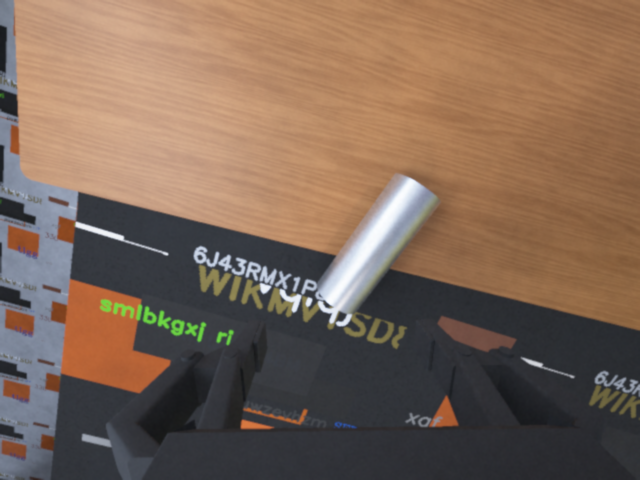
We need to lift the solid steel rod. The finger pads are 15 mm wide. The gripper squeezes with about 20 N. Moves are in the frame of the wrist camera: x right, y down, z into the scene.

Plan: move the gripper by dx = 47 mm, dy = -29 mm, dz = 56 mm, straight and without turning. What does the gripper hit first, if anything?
The solid steel rod

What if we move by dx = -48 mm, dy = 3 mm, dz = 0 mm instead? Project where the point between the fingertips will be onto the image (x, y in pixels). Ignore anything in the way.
(238, 340)

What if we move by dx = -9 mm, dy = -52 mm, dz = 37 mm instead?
(320, 226)

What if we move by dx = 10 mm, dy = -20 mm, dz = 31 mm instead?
(353, 280)

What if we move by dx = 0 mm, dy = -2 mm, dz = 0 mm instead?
(340, 330)

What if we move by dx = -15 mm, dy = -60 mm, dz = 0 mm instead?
(309, 205)

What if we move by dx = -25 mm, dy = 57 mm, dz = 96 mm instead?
(302, 359)

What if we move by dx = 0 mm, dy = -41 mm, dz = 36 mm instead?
(335, 244)

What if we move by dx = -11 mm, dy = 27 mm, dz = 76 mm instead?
(317, 333)
